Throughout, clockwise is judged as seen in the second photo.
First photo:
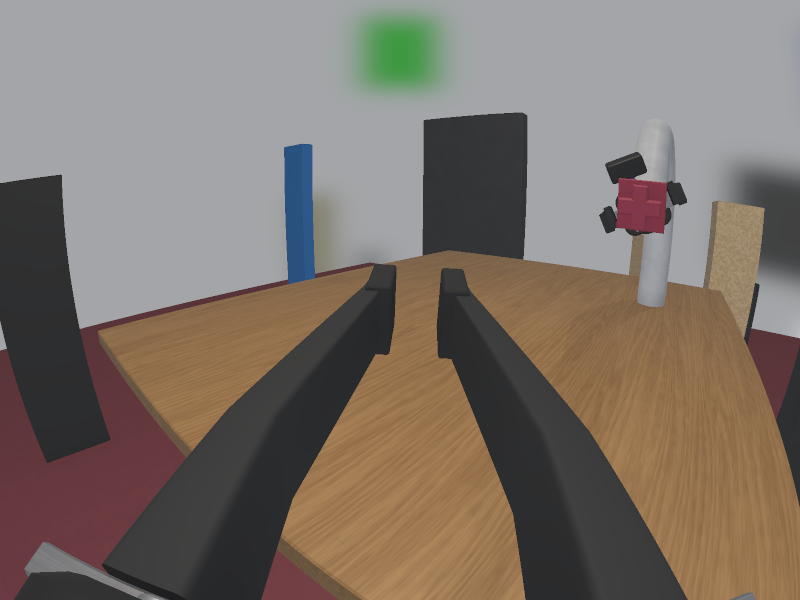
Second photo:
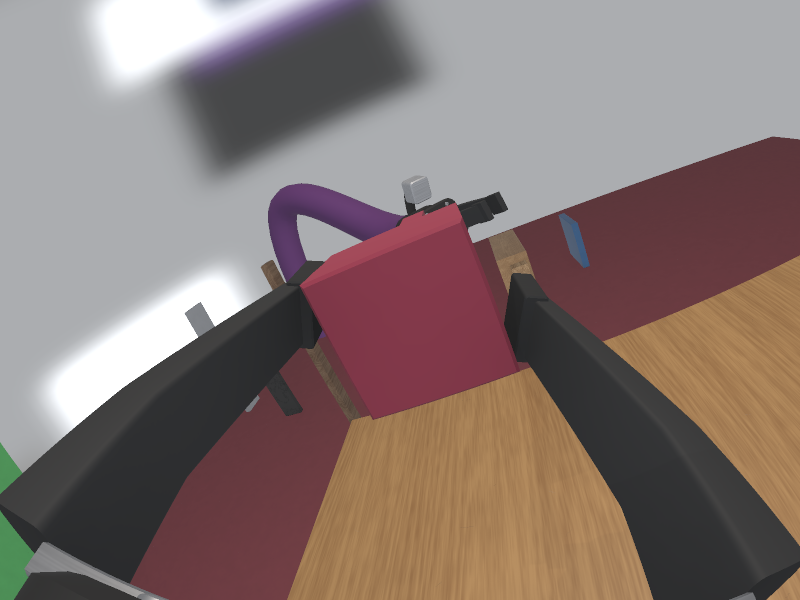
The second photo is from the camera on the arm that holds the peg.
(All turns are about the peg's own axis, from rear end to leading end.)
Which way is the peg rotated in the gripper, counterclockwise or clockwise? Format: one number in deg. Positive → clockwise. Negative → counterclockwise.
-26

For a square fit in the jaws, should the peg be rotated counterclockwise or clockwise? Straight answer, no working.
clockwise
